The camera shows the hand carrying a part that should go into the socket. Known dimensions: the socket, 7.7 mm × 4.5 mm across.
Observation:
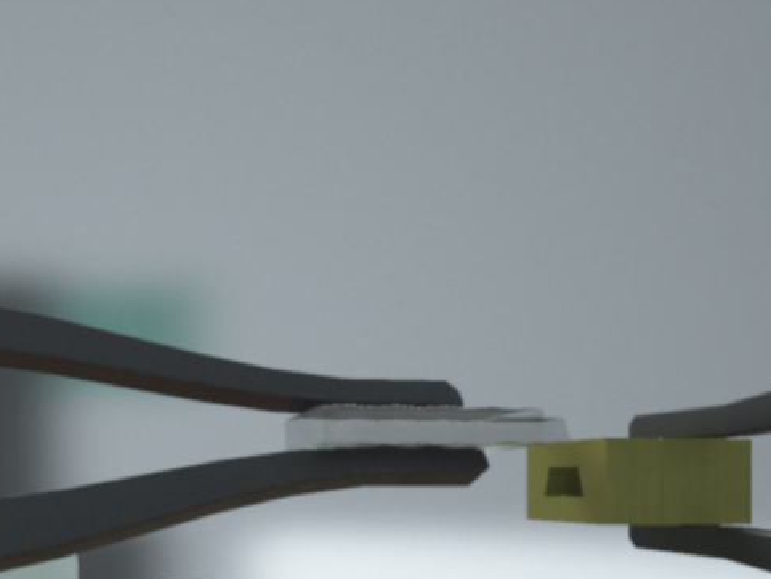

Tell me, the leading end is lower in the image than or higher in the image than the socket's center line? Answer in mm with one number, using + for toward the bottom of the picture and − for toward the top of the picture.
-7
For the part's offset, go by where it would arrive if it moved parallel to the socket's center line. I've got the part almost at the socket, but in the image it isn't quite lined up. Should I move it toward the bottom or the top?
bottom
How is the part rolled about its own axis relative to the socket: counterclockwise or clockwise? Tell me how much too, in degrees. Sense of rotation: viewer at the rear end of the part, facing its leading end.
4° counterclockwise
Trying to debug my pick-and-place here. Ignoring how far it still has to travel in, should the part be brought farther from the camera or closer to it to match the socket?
Closer
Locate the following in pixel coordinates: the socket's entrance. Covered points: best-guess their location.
(563,481)
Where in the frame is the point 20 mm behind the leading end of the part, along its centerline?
(430,431)
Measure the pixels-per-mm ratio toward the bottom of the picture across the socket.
6.7
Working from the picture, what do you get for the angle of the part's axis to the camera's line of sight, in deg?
50
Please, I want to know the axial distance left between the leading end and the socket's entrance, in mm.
1
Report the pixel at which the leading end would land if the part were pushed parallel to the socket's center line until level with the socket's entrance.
(561,432)
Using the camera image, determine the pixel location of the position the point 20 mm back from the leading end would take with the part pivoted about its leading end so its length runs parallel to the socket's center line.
(430,431)
